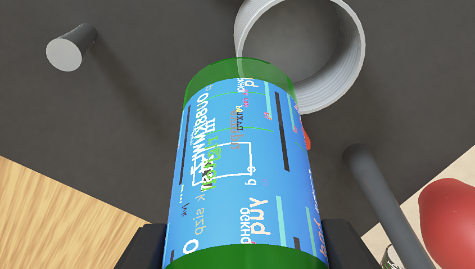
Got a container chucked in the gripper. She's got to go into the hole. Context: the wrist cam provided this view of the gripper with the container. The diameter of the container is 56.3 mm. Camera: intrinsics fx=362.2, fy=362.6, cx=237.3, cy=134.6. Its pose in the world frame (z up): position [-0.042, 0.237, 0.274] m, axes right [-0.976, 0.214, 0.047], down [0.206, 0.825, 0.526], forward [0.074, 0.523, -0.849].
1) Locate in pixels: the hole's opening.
[301, 58]
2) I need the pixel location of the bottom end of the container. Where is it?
[240, 101]
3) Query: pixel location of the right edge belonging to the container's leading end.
[290, 88]
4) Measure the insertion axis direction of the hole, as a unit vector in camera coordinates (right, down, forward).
[-0.05, -0.53, 0.85]
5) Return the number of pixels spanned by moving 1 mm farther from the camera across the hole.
1.8
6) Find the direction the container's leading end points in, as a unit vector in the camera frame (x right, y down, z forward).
[-0.01, -0.73, 0.69]
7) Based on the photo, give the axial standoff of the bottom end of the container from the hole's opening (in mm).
15.5 mm
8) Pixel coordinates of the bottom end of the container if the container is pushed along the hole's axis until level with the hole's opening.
[238, 88]
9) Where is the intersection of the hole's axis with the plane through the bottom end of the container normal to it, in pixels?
[307, 69]
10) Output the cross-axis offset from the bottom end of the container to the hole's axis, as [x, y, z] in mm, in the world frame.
[-35.5, -9.0, 0.0]
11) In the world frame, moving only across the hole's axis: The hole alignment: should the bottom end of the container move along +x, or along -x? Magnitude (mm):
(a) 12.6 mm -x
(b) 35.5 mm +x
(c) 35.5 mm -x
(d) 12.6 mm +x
c
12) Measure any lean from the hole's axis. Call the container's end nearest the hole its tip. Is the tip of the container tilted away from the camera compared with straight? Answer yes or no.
no
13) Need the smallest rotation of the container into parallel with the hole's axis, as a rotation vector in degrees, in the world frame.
[14, -5, 0]
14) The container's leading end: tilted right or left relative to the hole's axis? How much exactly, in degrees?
Right, 6°
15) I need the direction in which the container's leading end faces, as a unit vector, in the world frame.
[-0.09, -0.24, -0.97]
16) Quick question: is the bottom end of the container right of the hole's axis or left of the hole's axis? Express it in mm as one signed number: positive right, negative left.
-36.3
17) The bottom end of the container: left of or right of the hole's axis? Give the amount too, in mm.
Left, 36.3 mm
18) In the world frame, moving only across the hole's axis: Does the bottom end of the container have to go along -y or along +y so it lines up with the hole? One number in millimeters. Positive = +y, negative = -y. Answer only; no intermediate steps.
-9.0
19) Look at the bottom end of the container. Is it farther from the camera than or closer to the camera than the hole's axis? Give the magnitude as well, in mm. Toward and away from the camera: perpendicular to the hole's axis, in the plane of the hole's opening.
Farther, 4.8 mm
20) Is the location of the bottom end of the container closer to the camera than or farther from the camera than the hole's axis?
Farther
